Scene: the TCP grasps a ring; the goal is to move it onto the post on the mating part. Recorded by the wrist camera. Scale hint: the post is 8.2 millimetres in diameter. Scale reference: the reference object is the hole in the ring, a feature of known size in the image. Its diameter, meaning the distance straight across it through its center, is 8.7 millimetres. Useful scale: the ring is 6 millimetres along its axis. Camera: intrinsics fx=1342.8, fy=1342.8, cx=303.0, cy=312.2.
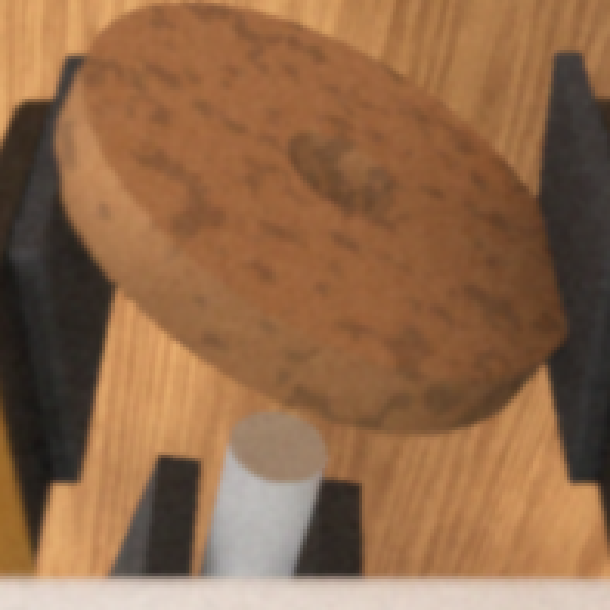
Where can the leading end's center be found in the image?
[304, 231]
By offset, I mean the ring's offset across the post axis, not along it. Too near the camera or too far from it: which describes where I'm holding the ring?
Too far from it.
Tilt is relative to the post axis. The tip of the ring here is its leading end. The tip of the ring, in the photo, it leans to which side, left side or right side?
left
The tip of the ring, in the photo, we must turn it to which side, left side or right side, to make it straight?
right
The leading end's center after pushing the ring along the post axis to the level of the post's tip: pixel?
[257, 425]
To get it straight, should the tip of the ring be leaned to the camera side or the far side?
Lean it 3° to the far side.
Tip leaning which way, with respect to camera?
Toward the camera.
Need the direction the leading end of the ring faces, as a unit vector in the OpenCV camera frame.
[-0.45, 0.69, 0.57]
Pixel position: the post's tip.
[278, 446]
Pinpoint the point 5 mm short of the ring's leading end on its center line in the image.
[335, 181]
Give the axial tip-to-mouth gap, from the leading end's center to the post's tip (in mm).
20.5 mm
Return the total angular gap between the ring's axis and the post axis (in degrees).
16 deg
